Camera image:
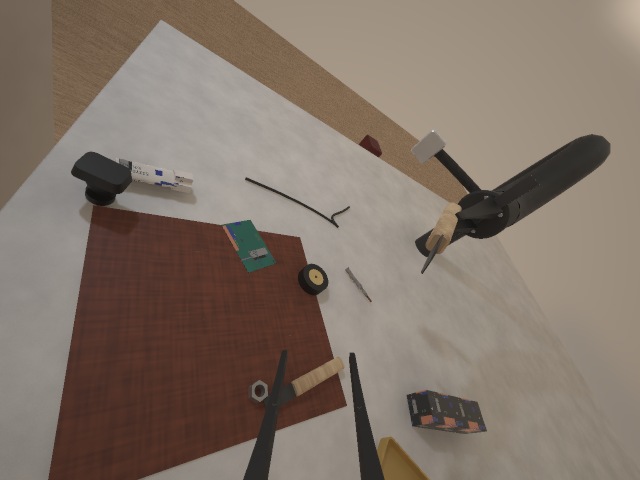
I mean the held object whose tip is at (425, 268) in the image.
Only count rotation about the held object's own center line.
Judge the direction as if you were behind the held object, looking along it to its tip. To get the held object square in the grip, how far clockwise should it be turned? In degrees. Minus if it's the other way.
-23
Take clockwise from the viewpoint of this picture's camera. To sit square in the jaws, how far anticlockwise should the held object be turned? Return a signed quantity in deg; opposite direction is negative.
-23
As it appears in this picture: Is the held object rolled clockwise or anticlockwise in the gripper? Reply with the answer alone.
anticlockwise
